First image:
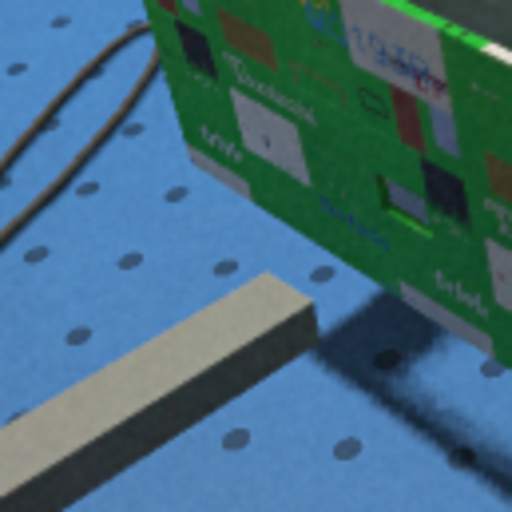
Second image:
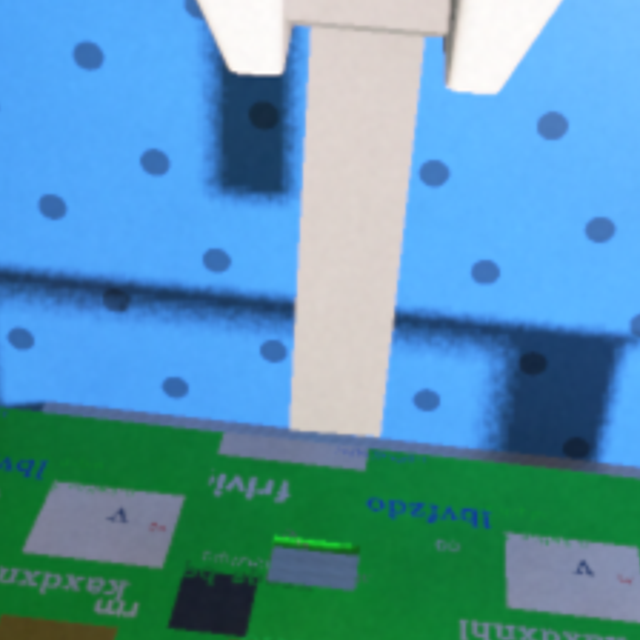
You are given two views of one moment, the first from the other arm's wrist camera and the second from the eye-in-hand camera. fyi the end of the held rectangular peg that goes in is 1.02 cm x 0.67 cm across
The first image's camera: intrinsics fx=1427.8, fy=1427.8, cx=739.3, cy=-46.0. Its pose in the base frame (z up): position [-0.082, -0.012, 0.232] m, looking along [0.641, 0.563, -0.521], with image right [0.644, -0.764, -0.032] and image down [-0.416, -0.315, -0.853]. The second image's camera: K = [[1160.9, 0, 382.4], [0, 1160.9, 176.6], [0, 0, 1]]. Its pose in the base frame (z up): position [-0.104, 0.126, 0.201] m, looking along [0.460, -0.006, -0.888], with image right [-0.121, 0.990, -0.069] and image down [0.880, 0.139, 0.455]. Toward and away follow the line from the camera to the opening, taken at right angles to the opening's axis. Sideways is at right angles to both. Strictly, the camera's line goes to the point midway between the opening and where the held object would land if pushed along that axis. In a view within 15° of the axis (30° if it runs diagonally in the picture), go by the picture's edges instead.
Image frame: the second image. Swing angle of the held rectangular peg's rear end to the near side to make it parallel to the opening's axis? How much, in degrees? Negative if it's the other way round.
-5
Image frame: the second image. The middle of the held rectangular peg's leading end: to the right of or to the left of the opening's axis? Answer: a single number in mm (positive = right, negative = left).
1
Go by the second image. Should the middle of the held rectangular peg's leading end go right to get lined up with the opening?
No
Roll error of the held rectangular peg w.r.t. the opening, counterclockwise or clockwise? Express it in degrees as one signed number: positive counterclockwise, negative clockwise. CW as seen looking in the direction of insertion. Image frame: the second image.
3
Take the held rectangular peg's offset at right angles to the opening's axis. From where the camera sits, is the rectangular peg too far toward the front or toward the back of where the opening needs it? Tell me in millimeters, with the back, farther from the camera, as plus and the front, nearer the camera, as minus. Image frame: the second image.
+5 mm
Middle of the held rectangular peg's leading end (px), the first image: (293,306)
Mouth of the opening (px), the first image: (402,204)
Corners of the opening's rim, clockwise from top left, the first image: (374,171), (423,200), (431,238), (382,209)
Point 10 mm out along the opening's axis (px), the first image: (345,245)
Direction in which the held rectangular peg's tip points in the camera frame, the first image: [0.62, -0.35, 0.70]
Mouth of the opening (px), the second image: (313,562)
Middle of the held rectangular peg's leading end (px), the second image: (336,412)
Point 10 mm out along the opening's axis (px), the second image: (318,498)
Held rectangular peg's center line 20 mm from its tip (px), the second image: (348,272)
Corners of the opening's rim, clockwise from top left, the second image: (274,536), (360,545), (354,590), (265,580)
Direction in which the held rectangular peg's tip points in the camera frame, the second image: [-0.08, 0.84, 0.54]
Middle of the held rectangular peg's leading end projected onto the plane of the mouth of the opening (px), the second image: (326,534)
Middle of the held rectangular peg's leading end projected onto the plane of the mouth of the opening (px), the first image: (403,227)
